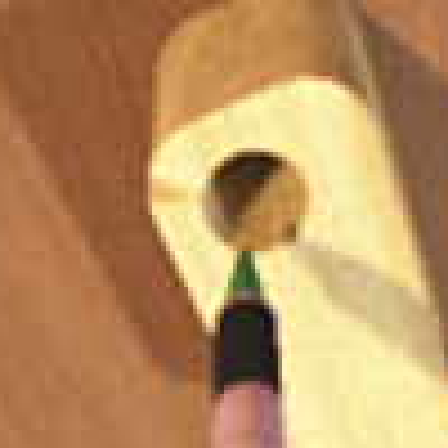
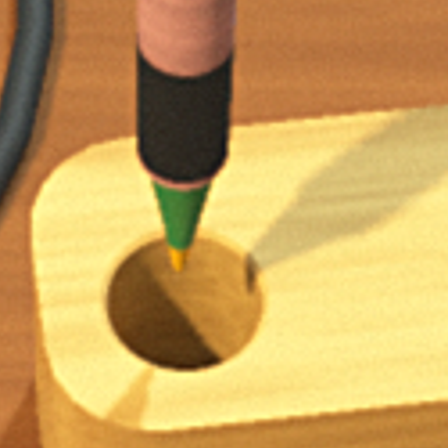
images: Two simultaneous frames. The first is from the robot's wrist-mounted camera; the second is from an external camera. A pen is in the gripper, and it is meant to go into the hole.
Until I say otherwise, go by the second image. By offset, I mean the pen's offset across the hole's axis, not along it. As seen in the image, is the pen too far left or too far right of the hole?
Too far left

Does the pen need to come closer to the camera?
No.

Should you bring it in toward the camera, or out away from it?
Out away from it

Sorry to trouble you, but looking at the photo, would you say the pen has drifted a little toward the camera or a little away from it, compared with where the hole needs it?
toward
